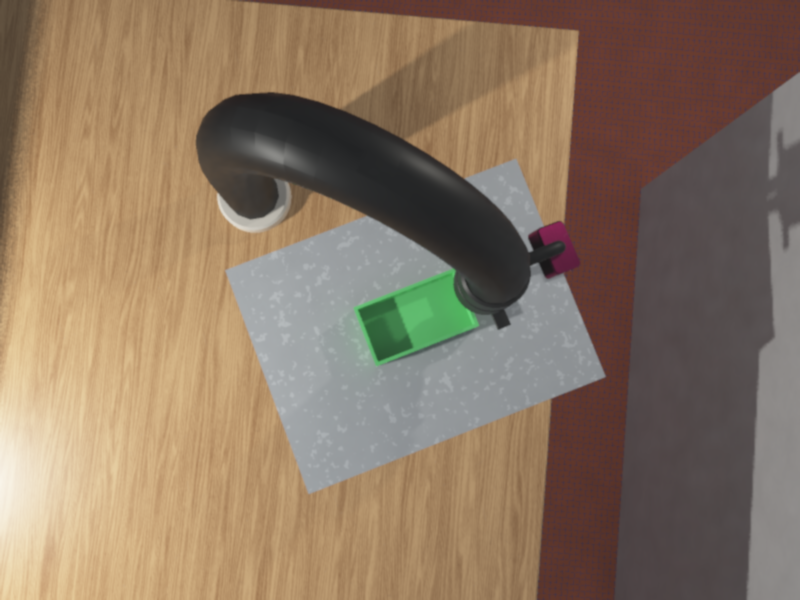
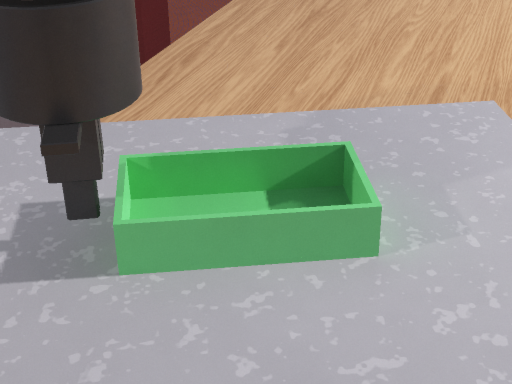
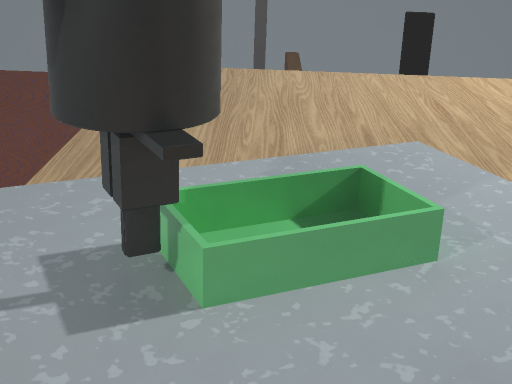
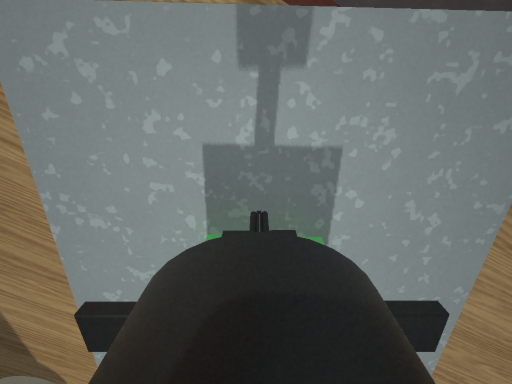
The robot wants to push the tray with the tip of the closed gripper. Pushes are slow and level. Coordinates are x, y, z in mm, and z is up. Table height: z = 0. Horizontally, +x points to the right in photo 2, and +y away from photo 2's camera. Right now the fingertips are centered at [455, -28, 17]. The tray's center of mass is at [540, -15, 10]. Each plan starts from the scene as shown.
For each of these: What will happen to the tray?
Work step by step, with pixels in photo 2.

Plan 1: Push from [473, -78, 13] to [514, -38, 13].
Center of mass: [243, 210]
Path: [103, 273] to [193, 228]
Looking along the push, its line passes 1 mm left of the center of mass.
The fingertip meets that side 52° from head-on, so it slides along it, and the force ends up left of the center of mass.
That turns it clockwise.
Answer: It slides, and turns clockwise by about 15° (seen from above).

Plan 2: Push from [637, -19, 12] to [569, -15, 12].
Center of mass: [243, 210]
Path: [422, 210] to [296, 207]
Looking along the push, its line passes 2 mm right of the center of mass.
That leaves almost no lever to turn it.
Answer: It slides along with almost no turn.

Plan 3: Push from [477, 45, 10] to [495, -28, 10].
Center of mass: [243, 210]
Path: [142, 163] to [158, 225]
Looking along the push, its line passes 47 mm right of the center of mass.
Pushing on the right turns it counterclockwise.
Answer: It slides, and turns counterclockwise by about 35° (seen from above).
